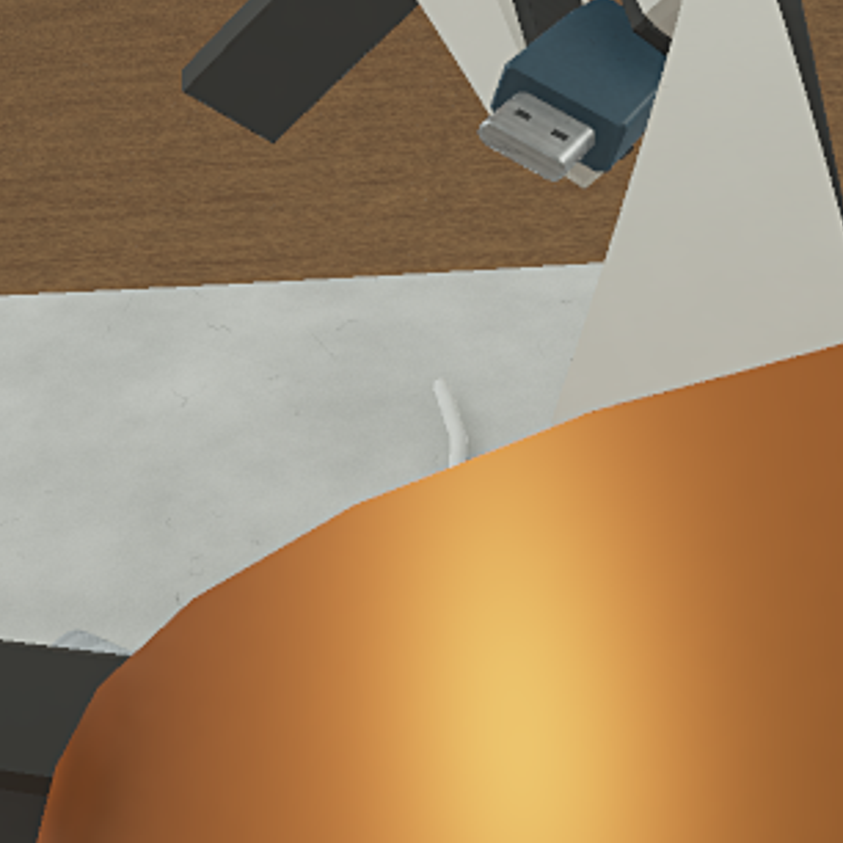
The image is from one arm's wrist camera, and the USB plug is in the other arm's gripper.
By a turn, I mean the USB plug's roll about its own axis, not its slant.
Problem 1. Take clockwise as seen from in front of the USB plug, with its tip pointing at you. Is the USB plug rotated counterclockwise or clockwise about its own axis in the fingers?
counterclockwise
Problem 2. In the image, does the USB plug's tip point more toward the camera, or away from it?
toward
